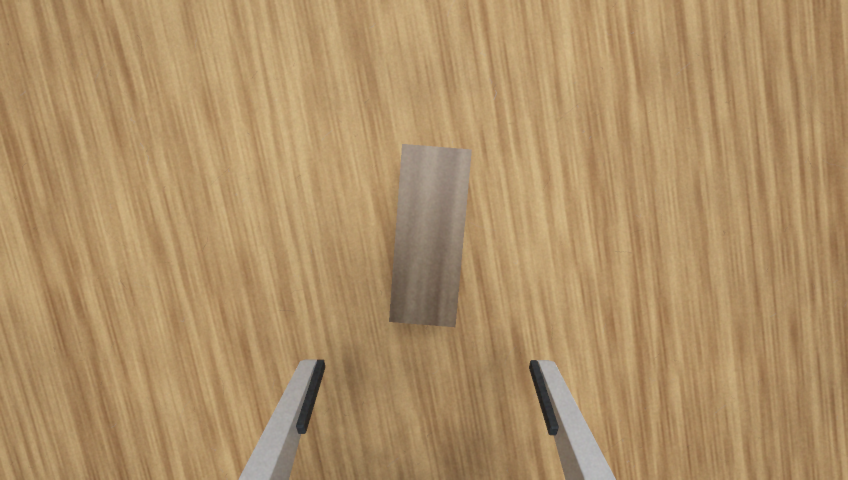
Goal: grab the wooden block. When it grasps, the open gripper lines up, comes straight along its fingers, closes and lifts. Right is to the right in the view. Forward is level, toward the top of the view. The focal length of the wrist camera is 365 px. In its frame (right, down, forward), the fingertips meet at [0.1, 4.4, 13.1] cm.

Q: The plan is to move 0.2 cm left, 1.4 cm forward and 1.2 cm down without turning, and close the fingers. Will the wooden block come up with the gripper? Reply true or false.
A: false

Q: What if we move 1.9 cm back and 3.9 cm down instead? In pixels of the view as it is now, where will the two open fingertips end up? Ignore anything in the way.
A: [349, 366] and [504, 366]

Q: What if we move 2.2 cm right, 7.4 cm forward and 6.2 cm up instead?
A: [343, 102] and [776, 101]
